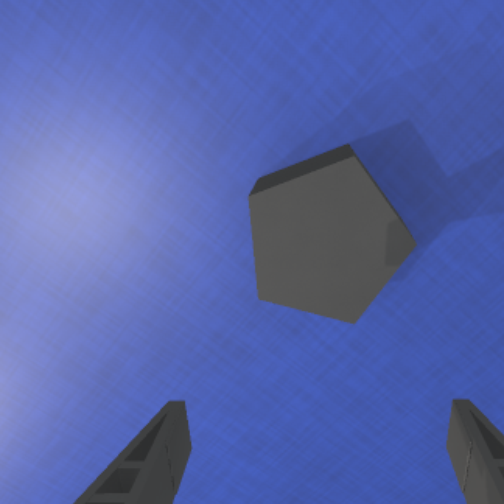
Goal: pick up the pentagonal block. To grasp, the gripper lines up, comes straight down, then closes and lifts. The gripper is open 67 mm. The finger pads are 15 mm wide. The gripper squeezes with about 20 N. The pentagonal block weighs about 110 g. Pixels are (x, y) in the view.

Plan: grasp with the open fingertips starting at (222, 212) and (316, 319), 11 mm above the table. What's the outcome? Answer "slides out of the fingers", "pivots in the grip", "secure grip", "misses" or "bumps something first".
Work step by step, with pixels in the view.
Way in: clear.
The fingers overlap it by 27 mm from their tips.
They meet a corner or a slope.
That's too steep for friction to hold.
Answer: slides out of the fingers
